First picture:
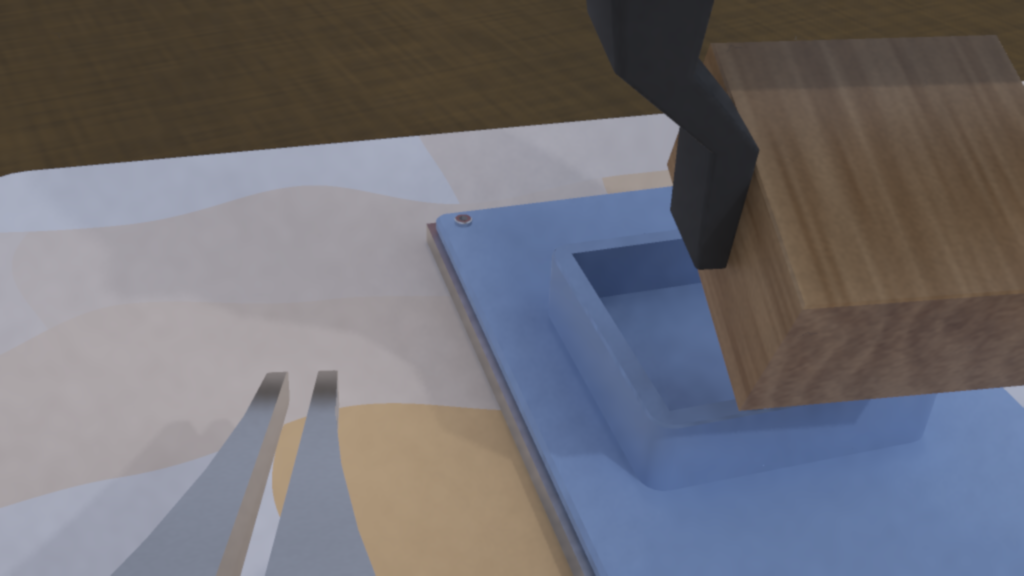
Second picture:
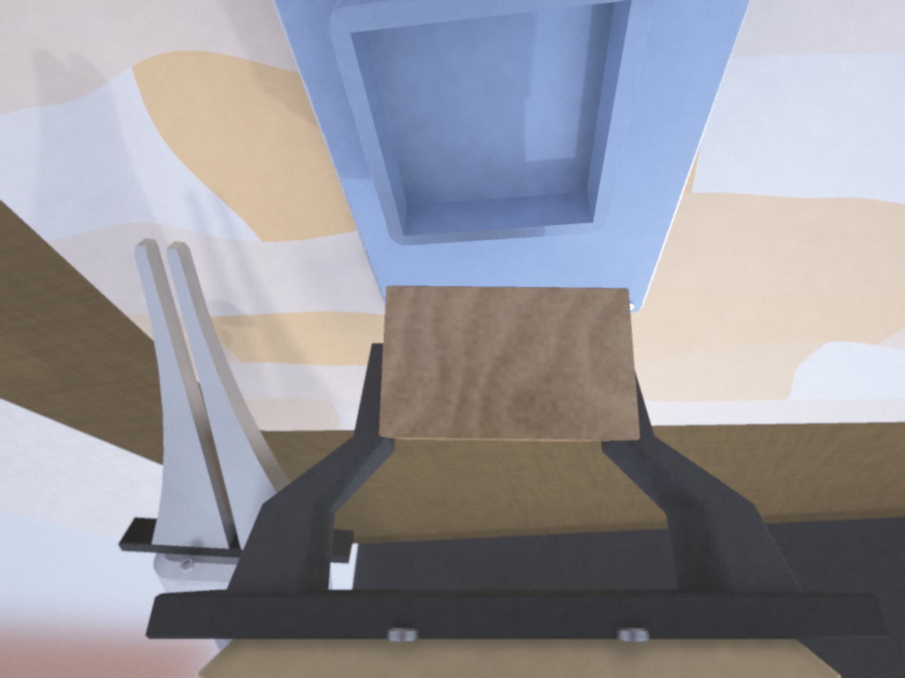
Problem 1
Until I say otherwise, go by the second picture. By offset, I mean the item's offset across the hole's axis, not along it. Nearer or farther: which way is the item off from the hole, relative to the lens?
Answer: Farther

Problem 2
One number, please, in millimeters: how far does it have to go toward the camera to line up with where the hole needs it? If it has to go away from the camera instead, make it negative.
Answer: +26.3 mm

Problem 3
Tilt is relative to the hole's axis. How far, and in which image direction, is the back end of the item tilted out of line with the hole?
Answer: 2° to the left

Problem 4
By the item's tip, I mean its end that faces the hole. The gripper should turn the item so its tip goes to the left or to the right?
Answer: So the tip goes to the left.

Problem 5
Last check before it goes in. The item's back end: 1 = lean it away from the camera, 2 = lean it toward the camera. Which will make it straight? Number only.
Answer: 2

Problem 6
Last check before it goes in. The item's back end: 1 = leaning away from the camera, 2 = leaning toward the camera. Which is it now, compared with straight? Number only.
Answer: 1
